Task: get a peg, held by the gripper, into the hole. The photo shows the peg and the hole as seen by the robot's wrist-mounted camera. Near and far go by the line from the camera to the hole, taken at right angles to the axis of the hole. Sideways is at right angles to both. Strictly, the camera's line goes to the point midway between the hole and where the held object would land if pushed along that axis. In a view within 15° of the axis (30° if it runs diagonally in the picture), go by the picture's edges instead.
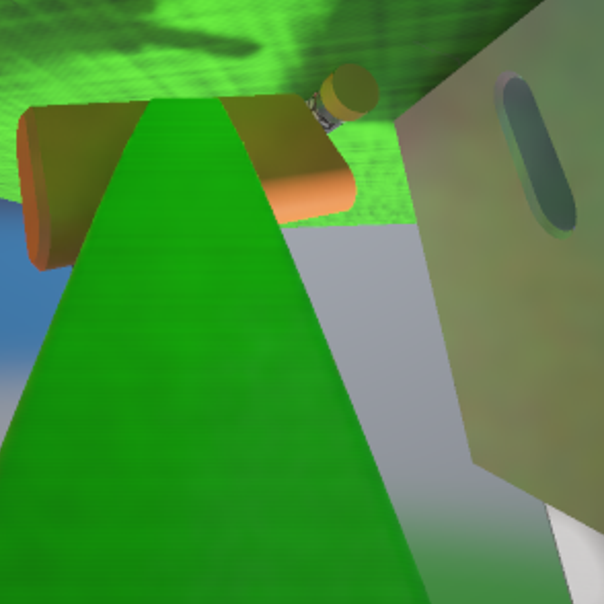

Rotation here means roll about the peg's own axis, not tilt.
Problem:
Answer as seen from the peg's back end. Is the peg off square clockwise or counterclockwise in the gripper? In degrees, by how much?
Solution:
clockwise, 3.2°

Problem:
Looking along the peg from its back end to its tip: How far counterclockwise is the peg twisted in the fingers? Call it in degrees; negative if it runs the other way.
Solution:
-3.2

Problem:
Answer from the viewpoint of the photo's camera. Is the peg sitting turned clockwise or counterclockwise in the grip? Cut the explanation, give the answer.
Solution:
clockwise
